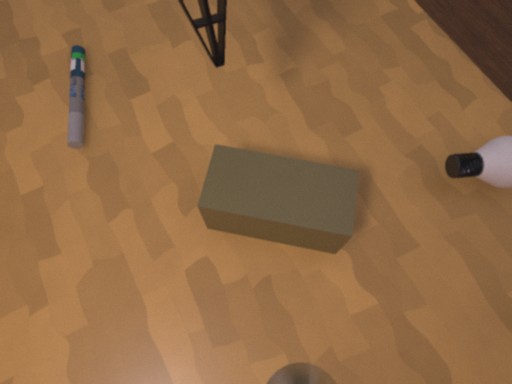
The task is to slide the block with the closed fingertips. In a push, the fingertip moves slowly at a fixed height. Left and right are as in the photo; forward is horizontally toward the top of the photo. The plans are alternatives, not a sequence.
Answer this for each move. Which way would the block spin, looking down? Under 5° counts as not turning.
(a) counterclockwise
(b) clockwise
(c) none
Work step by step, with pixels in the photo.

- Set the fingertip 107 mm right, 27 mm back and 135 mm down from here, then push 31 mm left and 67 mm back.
Center of mass: [277, 201]
Path: [329, 173] to [304, 234]
Looking along the push, its line passes 36 mm left of the center of mass.
Pushing on the left turns it clockwise.
Answer: b

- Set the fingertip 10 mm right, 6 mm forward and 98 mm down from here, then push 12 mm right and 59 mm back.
Center of mass: [277, 201]
Path: [238, 129] to [249, 182]
Looking along the push, its line passes 24 mm right of the center of mass.
Pushing on the right turns it counterclockwise.
Answer: a

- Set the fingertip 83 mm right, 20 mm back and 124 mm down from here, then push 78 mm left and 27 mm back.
Center of mass: [277, 201]
Path: [308, 163] to [233, 186]
Looking along the push, its line passes 33 mm right of the center of mass.
Pushing on the right turns it counterclockwise.
Answer: a
